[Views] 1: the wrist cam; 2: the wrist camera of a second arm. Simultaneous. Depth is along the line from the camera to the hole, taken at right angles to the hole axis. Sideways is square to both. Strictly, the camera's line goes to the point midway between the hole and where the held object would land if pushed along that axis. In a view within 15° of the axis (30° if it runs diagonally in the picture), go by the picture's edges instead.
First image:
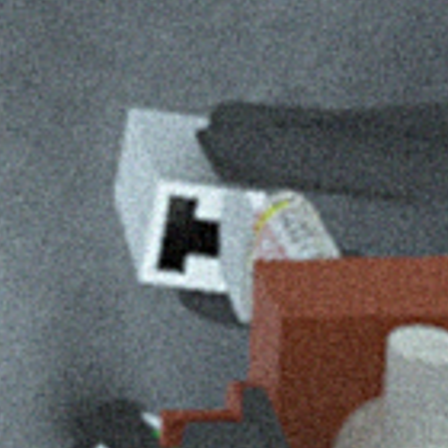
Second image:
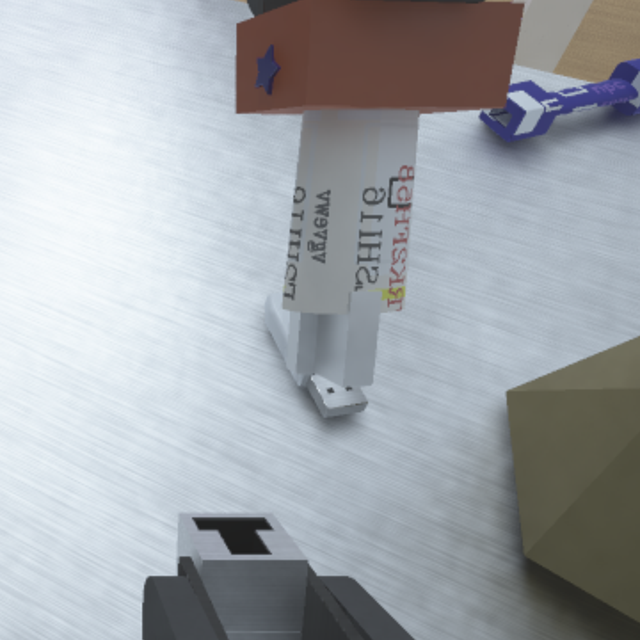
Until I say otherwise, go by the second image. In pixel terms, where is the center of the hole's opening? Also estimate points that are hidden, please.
(239, 535)

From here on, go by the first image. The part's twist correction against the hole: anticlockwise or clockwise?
The twist correction is clockwise.

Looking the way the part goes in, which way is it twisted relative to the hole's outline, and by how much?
Counterclockwise, 9°

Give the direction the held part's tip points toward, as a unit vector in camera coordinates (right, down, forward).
[0.01, -0.25, 0.97]

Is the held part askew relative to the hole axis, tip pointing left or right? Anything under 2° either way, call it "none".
none

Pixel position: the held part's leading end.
(262, 229)

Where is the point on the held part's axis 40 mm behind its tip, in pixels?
(364, 416)

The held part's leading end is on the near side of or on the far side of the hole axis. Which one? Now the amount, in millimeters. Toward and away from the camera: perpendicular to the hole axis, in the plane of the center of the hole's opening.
Near side, 9.5 mm

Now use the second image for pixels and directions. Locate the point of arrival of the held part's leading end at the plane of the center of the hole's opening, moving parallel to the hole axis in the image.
(321, 536)

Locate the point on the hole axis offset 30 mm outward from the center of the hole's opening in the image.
(253, 333)

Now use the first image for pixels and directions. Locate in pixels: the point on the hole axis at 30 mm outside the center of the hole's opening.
(250, 348)

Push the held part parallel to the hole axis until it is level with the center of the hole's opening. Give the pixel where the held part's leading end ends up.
(222, 155)

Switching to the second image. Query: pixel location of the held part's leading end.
(336, 377)

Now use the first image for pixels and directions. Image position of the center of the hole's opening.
(203, 238)
